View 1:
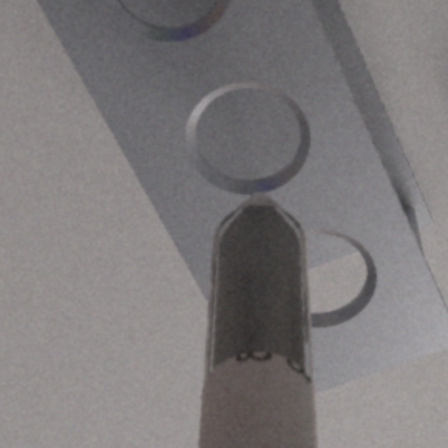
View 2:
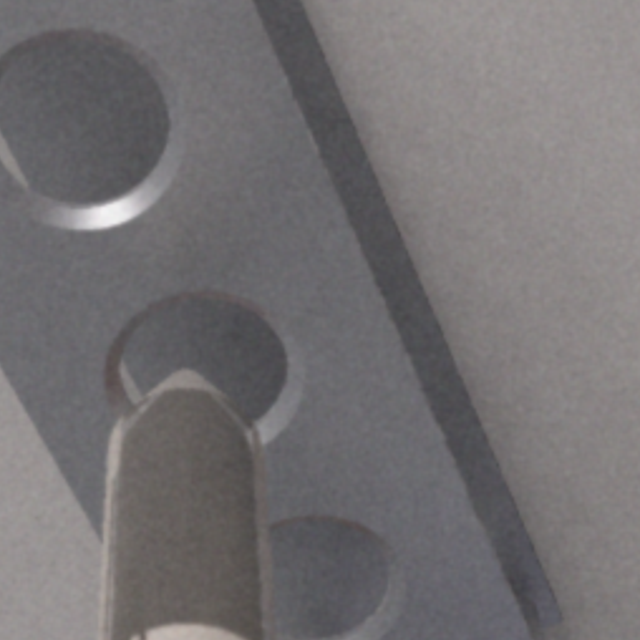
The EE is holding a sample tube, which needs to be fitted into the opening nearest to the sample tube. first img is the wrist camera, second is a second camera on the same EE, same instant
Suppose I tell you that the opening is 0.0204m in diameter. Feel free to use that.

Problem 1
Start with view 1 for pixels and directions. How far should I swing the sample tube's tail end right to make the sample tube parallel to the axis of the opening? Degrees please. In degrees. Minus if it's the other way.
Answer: 0

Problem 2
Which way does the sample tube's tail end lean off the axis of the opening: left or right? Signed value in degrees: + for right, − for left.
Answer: 0

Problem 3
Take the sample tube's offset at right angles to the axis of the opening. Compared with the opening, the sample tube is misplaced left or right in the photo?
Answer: Right

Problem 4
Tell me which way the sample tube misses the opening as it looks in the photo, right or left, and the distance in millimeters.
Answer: Right, 2.5 millimeters

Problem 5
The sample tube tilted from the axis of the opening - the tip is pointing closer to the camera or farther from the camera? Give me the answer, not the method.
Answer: closer

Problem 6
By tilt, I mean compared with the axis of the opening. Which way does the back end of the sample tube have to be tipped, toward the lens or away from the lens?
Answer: Toward the lens

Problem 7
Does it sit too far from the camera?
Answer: Yes.
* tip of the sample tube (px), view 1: [259, 201]
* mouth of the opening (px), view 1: [247, 140]
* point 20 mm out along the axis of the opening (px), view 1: [246, 190]
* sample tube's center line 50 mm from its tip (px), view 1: [258, 371]
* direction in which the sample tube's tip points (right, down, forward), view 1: [0.00, -0.54, 0.84]
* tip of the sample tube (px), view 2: [185, 385]
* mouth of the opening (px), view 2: [204, 379]
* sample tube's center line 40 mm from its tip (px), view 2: [186, 593]
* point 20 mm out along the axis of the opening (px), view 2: [206, 472]
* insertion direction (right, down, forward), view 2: [0.00, -0.56, 0.83]
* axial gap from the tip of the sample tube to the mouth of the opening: 12.3 mm
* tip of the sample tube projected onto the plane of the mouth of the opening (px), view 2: [184, 330]
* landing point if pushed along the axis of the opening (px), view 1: [260, 170]

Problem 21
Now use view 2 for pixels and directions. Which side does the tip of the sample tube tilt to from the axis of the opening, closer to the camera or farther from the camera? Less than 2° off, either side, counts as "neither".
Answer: neither
